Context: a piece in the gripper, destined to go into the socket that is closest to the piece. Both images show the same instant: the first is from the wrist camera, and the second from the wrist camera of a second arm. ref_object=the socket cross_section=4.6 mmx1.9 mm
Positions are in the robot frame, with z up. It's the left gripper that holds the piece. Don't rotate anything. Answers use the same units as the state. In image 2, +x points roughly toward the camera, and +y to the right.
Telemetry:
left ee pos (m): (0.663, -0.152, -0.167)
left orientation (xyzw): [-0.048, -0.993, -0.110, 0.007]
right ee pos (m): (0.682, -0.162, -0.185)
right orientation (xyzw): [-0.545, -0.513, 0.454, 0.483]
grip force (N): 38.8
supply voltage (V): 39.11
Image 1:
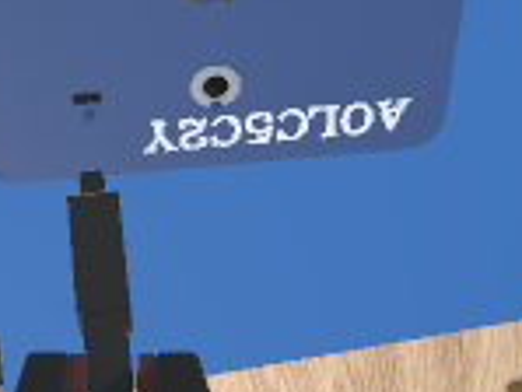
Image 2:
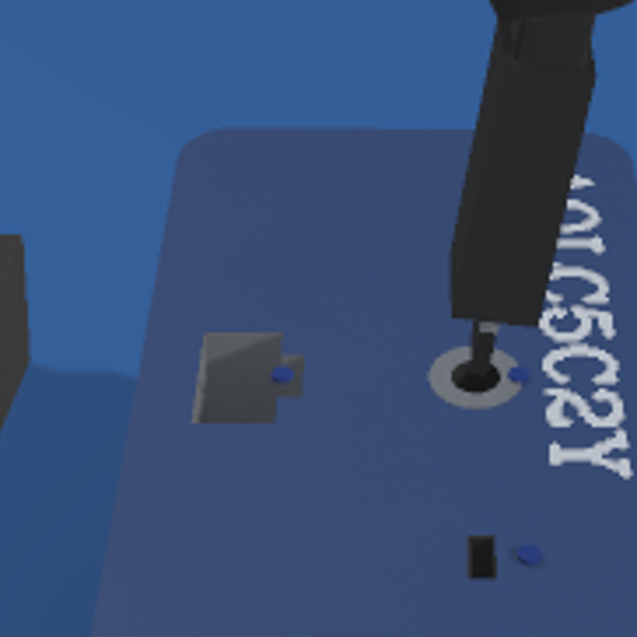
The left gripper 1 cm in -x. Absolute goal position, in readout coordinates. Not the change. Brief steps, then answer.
Now at (0.663, -0.152, -0.167)
Move by (-0.010, 0.000, 0.000)
x: 0.663 - 0.010 = 0.653
y: -0.152 + 0.000 = -0.152
z: -0.167 + 0.000 = -0.167
Answer: (0.653, -0.152, -0.167)
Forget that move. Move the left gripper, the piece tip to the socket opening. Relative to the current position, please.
(0.001, 0.001, -0.021)
